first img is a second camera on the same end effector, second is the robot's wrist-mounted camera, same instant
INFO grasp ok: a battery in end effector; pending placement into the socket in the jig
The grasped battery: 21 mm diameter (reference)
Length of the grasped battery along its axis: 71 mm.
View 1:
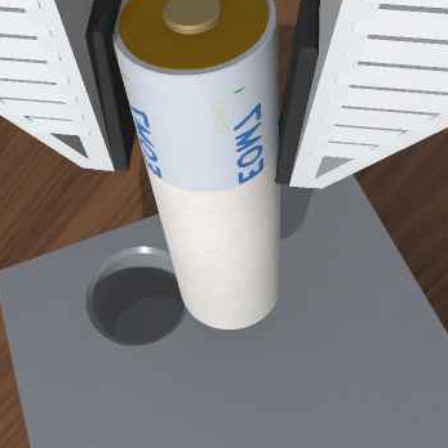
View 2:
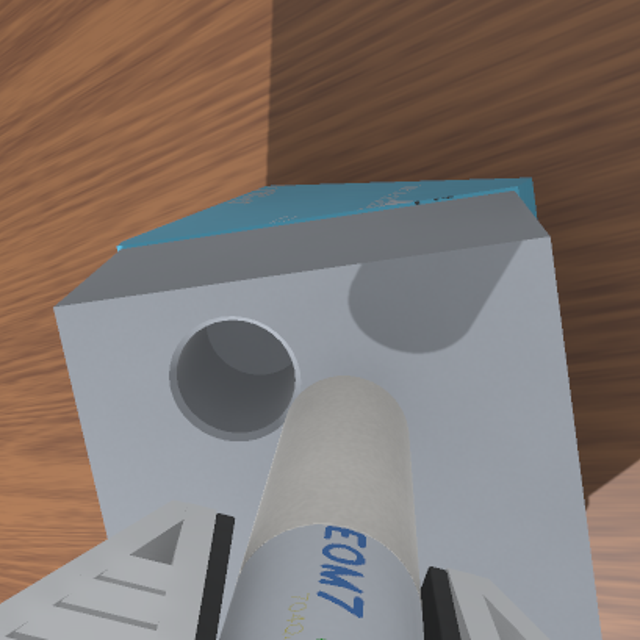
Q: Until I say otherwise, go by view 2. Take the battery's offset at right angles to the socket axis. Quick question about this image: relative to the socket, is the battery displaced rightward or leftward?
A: It's displaced rightward.
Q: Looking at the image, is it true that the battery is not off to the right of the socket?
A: No
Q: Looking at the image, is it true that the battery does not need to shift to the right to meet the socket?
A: Yes
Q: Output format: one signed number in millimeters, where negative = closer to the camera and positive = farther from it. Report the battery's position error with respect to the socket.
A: 0.6
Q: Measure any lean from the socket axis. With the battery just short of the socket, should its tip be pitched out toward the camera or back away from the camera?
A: Out toward the camera
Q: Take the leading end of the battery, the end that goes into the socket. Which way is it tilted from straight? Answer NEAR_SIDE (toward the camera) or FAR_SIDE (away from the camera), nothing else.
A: FAR_SIDE
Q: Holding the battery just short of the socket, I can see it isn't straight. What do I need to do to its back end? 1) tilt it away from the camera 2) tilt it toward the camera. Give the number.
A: 1
